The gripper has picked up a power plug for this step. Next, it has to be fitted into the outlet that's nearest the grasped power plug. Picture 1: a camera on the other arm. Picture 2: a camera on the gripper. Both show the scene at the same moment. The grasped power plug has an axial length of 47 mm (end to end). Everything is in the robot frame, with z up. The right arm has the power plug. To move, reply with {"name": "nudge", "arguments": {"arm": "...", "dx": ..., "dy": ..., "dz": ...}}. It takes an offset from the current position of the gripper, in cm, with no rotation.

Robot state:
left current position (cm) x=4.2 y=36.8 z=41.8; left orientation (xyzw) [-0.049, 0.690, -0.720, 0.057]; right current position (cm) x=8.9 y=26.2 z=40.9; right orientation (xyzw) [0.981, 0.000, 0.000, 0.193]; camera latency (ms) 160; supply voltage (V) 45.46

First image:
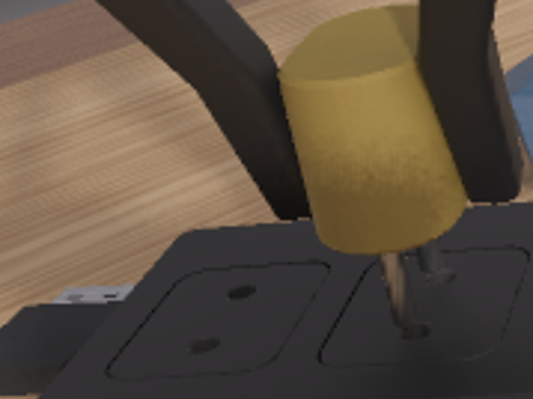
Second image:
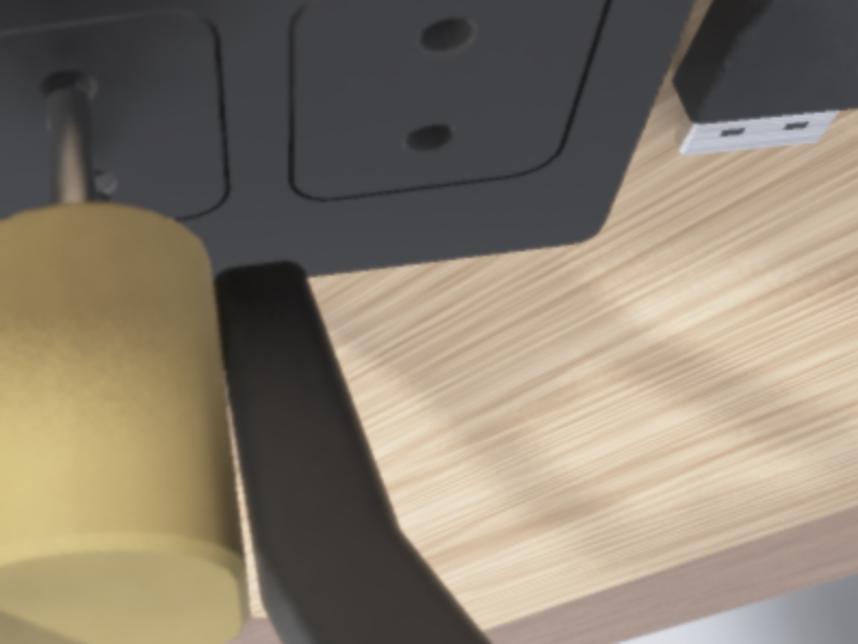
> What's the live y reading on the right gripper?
26.2
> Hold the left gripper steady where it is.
{"name": "nudge", "arguments": {"arm": "left", "dx": 0.0, "dy": 0.0, "dz": 0.0}}
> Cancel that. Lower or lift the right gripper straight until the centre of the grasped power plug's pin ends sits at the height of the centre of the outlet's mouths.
{"name": "nudge", "arguments": {"arm": "right", "dx": 0.0, "dy": 0.0, "dz": -0.3}}
